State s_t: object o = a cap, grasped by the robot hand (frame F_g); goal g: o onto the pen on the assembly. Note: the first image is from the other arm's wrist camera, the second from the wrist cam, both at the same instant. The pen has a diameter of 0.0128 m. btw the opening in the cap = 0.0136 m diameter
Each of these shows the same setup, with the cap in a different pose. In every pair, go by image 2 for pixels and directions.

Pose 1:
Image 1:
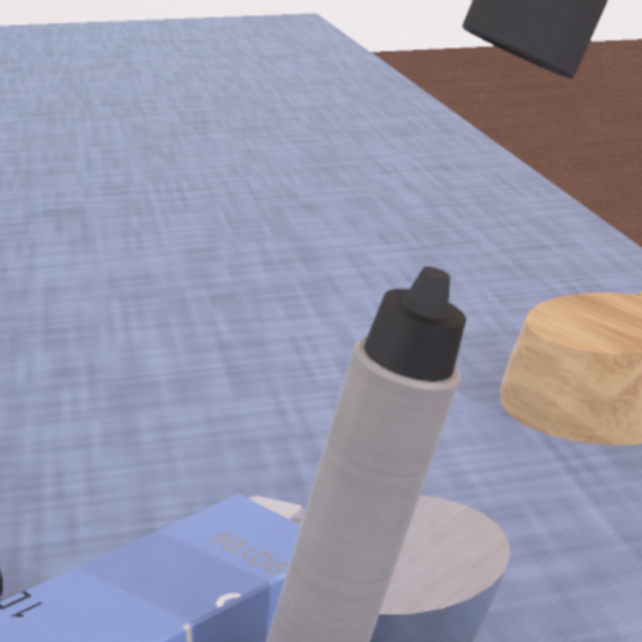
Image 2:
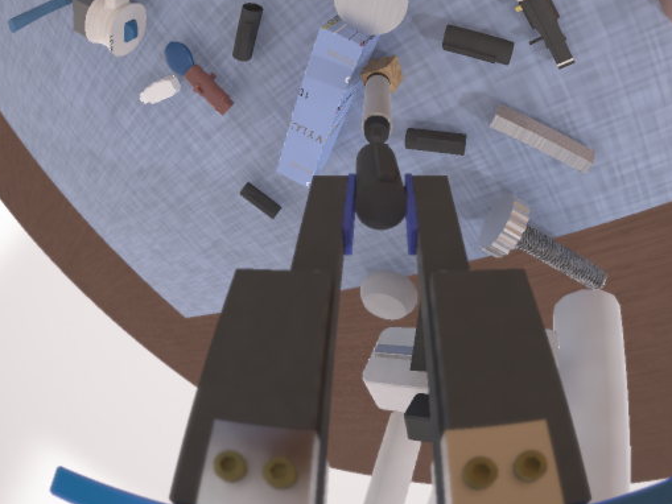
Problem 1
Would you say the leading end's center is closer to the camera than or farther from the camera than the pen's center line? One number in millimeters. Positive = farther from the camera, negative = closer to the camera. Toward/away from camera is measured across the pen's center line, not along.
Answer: -5.1

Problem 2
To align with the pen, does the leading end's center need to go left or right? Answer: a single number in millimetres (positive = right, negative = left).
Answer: +0.1
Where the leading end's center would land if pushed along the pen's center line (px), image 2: (376, 129)
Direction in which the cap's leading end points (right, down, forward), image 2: [-0.05, -0.40, 0.92]

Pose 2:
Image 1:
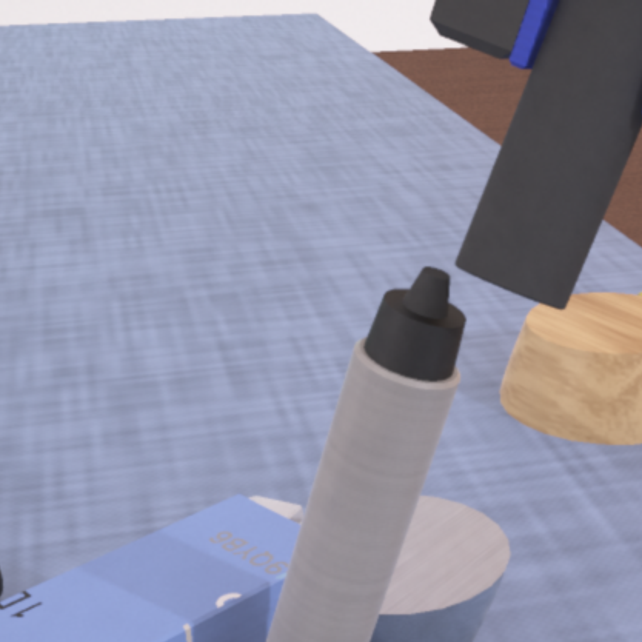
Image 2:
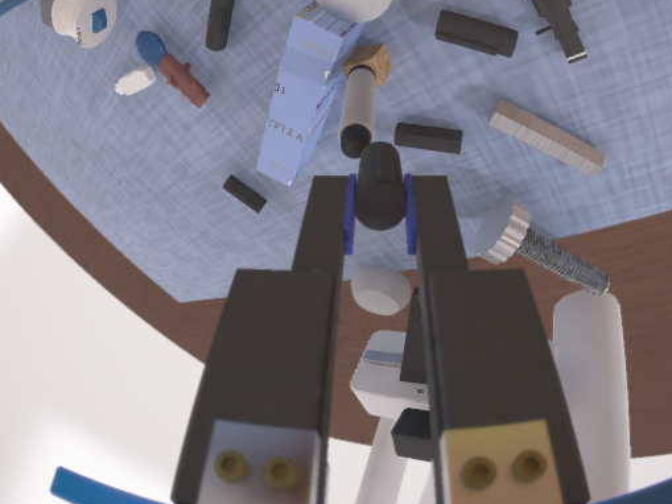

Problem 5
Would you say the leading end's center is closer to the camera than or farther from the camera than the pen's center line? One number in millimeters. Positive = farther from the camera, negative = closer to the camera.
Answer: +0.6

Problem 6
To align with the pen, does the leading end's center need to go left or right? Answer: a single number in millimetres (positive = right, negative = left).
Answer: -10.1
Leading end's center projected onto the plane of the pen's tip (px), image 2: (380, 156)
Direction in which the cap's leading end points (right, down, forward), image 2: [0.00, -0.41, 0.91]

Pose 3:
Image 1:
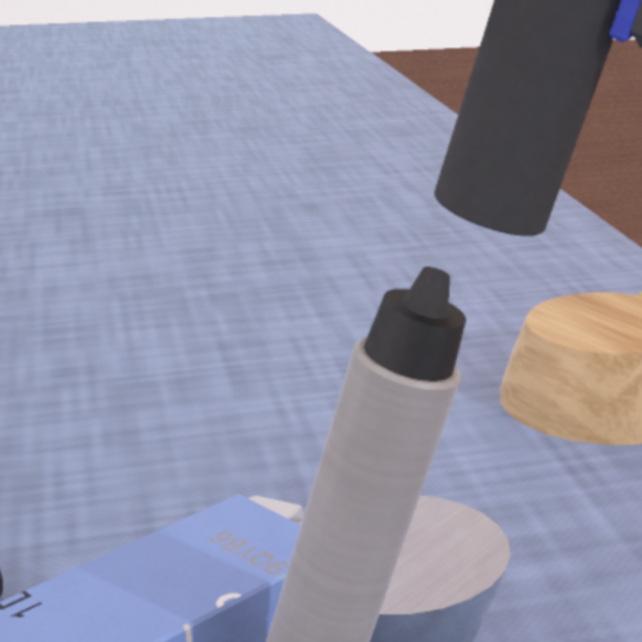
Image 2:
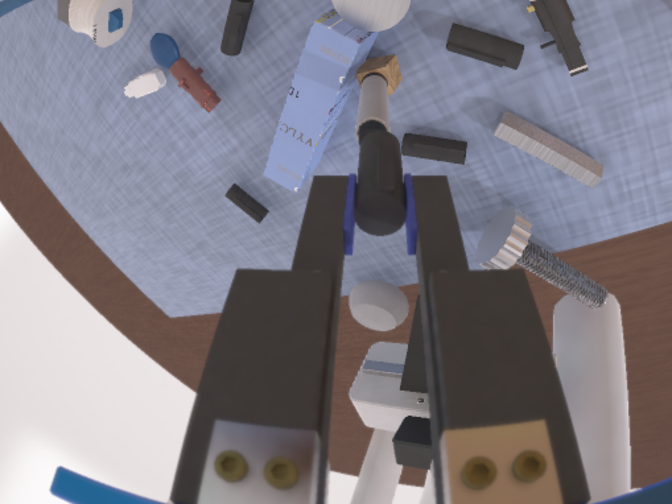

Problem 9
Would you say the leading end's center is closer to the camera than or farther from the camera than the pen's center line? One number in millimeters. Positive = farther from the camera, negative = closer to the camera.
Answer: -4.6

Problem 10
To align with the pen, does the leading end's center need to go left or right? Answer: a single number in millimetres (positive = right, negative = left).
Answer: -3.2
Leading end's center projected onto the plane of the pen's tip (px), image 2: (380, 137)
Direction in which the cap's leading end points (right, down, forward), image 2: [0.00, -0.58, 0.81]

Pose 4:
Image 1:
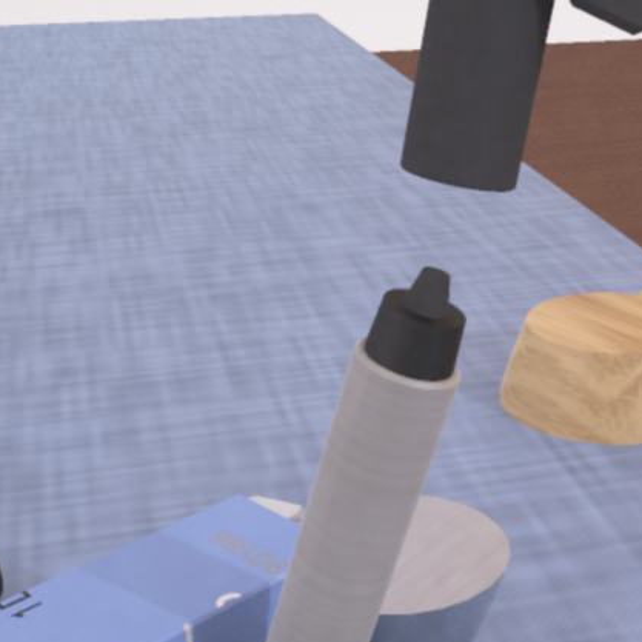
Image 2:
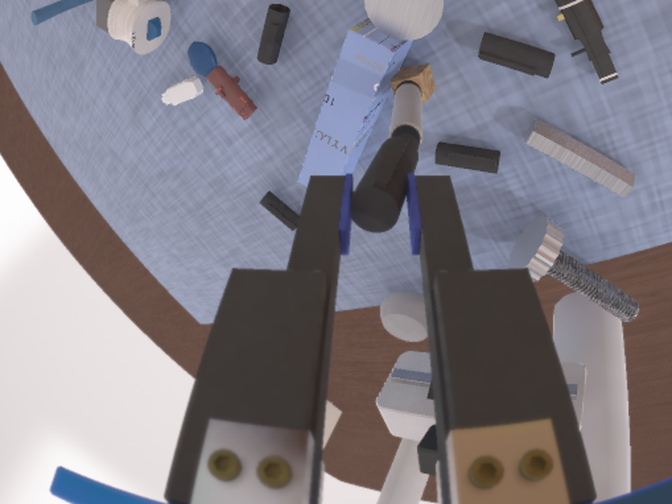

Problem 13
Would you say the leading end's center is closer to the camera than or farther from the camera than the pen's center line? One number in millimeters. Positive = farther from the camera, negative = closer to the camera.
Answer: -3.9

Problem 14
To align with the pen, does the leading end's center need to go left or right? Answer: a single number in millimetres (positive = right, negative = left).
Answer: +2.3
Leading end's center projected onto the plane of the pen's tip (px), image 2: (400, 142)
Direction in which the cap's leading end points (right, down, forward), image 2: [0.22, -0.48, 0.85]

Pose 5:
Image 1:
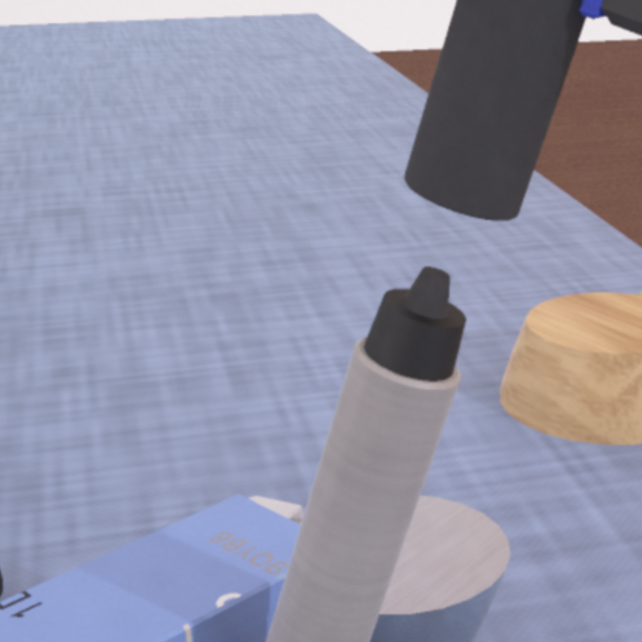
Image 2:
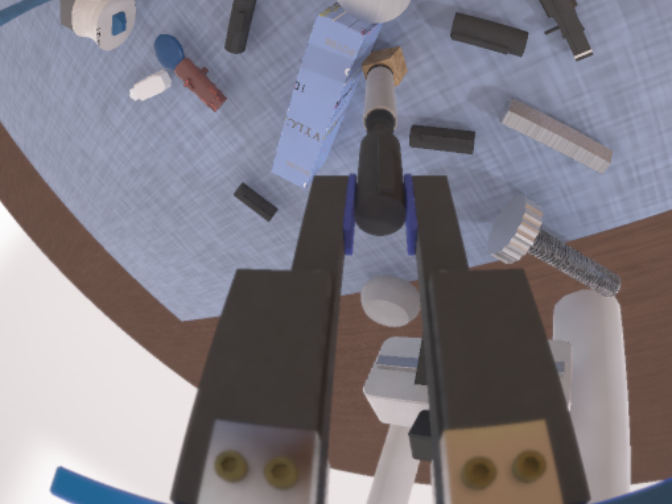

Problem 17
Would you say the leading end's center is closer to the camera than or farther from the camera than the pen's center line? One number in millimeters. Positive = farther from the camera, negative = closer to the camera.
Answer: 0.0

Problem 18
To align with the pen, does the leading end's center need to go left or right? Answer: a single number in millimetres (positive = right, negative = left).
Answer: 0.0
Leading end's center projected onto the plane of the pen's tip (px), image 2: (380, 135)
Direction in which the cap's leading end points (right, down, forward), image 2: [0.00, -0.58, 0.81]
